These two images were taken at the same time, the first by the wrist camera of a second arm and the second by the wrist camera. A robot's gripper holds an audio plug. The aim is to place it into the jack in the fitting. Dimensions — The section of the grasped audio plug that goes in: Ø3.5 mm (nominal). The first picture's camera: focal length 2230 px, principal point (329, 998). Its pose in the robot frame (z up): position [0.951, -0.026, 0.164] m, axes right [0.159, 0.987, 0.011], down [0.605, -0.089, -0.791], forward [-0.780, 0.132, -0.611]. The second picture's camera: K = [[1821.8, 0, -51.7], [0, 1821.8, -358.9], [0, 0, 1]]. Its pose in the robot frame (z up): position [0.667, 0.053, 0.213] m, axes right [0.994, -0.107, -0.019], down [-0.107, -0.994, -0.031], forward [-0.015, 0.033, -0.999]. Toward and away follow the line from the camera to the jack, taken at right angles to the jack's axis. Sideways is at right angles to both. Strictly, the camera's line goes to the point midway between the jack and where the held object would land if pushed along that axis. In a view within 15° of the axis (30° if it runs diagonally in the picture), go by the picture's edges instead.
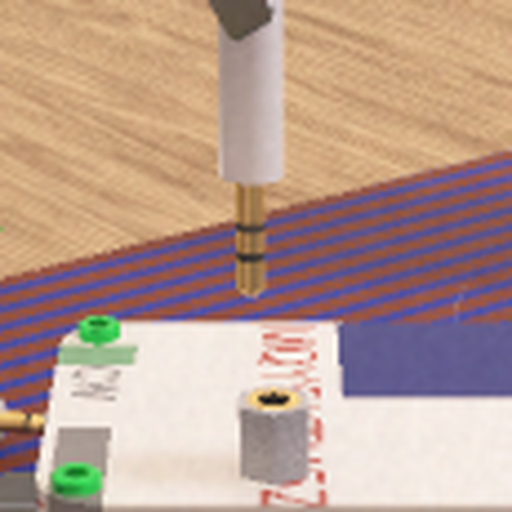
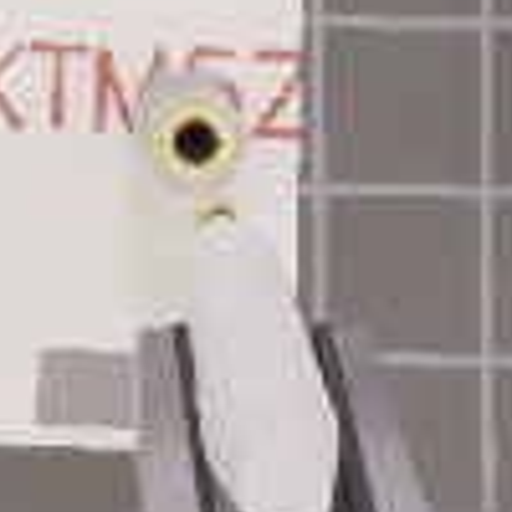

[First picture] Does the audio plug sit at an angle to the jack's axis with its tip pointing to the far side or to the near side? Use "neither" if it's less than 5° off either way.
neither

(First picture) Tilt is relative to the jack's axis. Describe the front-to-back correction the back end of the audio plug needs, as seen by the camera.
Leaning toward the camera
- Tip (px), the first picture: (250, 292)
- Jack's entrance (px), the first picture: (273, 399)
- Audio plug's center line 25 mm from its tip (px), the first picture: (250, 79)
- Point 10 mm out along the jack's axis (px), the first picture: (273, 323)
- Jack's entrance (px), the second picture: (195, 142)
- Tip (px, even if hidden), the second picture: (216, 218)
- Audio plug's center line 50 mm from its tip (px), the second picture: (280, 473)
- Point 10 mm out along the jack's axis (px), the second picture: (210, 171)
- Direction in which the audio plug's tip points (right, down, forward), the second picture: [0.08, 0.04, 1.00]
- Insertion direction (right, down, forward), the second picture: [0.02, 0.03, 1.00]
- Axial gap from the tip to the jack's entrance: 13.9 mm
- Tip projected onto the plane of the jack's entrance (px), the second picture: (196, 173)
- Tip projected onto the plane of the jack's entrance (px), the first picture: (252, 399)

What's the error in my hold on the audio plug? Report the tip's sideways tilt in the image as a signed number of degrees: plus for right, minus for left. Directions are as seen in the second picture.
2.8°

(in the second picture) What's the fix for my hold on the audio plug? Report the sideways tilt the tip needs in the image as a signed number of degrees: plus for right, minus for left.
-2.8°
